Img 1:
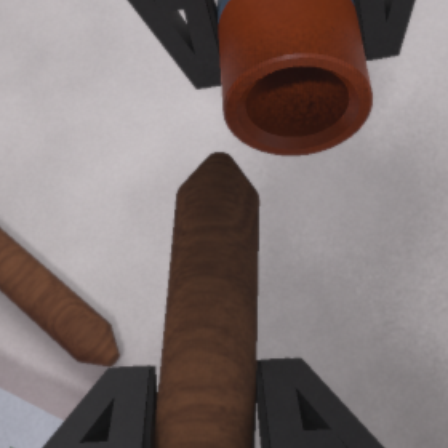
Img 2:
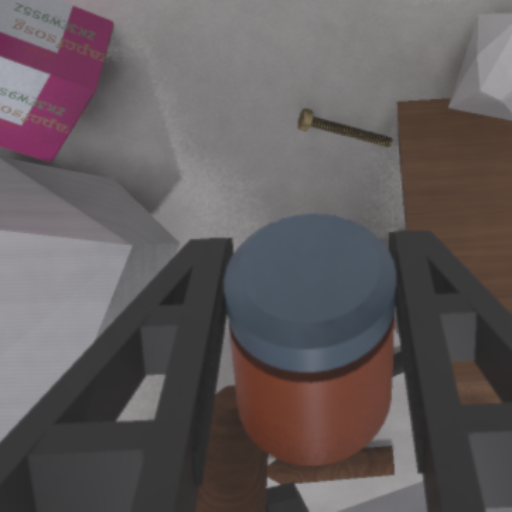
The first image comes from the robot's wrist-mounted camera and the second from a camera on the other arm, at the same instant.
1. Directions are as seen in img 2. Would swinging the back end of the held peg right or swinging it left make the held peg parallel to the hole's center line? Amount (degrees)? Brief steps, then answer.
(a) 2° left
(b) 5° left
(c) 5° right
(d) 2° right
Leading end at (231, 396)
20 mm back along its center line: (230, 482)
If it were straight, that would be at (241, 480)
The difference has a component of 11.2 px left
At about 6.91 px/mm, that's 11.2 / 6.91 = 1.6 mm
Its back end leans asin(1.6 / 20) = 5° that way, so its leading end points right
Answer: c

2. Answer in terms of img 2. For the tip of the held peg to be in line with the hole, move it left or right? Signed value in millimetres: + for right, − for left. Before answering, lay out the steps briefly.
Leading end at (231, 396), hole at (314, 392)
Gap along the axis ≈ 4.2 mm
Pushed straight in, it lands at (228, 377)
Its miss has a component of 84.8 px left
Scale that way ≈ 7.65 px/mm
Offset = 84.8 / 7.65 = 11.1 mm
Answer: 11.1

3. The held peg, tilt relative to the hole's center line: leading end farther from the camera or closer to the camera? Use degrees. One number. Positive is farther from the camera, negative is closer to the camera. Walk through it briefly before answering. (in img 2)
Leading end at (231, 396)
20 mm back along its center line: (230, 482)
If it were straight, that would be at (241, 480)
The difference has a component of 0.7 px closer to the camera
At about 6.64 px/mm, that's 0.7 / 6.64 = 0.1 mm
Its back end leans asin(0.1 / 20) = 0° that way
Answer: 0

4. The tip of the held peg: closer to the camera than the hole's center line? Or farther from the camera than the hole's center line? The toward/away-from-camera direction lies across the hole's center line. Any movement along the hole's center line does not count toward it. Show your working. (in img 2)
Img 2: leading end at (231, 396), hole at (314, 392)
Img 1: leading end at (219, 160), hole at (298, 109)
Let g be the gap along the axis, d the offset away from img 2's camera, and s the offset to the right in img 2
s ≈ -11.1 mm
In img 2 it looks -0.2 mm out along the axis: 0.57 g - 0.82 d - 0.06 s = -0.2
In img 1 it looks 5.4 mm out along the axis: 0.74 g + 0.67 d + 0.03 s = 5.4
Solving: g = 4.2 mm, d = 4.0 mm
Answer: farther
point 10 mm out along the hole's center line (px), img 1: (305, 167)
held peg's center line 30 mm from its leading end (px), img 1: (208, 365)
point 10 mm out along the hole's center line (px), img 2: (316, 437)
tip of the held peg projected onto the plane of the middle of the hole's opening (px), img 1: (218, 136)
